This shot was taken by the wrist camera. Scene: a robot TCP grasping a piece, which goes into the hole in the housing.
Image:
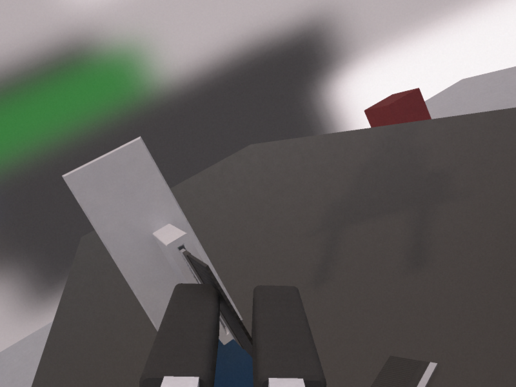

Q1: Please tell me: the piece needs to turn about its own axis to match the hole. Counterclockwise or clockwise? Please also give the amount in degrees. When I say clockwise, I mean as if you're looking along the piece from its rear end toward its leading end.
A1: Clockwise, 1°
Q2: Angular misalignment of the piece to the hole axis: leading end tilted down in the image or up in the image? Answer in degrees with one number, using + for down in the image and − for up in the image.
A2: 3
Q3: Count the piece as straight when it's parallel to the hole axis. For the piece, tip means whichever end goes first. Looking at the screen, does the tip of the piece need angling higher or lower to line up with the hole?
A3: Higher
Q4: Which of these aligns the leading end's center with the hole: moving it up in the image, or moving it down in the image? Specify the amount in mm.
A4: Down, 0.1 mm
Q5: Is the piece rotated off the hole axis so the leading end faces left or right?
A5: Right
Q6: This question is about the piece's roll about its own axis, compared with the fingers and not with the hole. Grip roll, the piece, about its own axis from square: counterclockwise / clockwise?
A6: Counterclockwise
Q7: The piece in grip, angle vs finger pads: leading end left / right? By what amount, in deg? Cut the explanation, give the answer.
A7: Left, 17°
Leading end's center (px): [207, 293]
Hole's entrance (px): [205, 290]
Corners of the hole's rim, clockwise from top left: [178, 248], [183, 244], [232, 330], [227, 333]
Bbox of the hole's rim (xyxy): [178, 244, 232, 333]
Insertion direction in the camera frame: [-0.37, -0.04, 0.93]
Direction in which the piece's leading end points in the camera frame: [-0.33, 0.01, 0.94]
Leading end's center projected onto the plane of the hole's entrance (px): [204, 290]
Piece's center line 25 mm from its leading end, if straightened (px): [239, 323]
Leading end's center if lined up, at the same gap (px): [209, 293]
